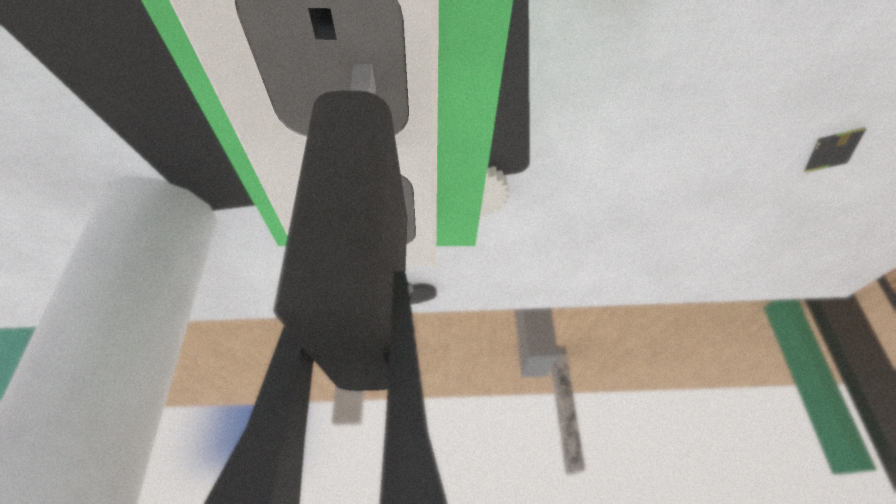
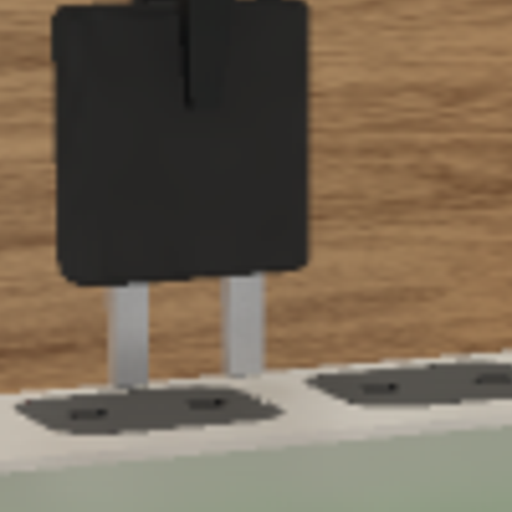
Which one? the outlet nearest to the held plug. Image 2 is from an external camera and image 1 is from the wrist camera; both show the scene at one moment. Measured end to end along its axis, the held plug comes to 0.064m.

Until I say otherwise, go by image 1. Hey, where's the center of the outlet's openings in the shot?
(332, 70)
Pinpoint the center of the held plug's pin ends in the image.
(373, 113)
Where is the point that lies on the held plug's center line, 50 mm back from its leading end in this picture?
(356, 289)
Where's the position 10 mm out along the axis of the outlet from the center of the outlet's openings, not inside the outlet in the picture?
(327, 98)
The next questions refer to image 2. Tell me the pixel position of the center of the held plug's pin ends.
(186, 381)
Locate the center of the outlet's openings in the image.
(148, 409)
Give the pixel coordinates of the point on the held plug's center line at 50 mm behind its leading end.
(182, 89)
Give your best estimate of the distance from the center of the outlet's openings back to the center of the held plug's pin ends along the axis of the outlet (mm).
2.6 mm
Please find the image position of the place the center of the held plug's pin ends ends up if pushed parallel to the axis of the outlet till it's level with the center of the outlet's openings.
(186, 395)
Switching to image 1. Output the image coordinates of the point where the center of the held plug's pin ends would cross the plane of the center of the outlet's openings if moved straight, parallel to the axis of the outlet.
(373, 106)
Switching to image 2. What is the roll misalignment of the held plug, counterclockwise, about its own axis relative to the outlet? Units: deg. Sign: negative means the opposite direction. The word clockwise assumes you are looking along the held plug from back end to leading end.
+2
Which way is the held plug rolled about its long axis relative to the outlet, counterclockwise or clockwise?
Counterclockwise
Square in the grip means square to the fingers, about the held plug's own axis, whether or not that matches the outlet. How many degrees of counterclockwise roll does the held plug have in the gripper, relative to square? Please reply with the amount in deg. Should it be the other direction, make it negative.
0
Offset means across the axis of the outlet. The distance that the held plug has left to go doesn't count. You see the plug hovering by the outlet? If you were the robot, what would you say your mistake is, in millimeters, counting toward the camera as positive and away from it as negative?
-11.4 mm
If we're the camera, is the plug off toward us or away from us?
away from us
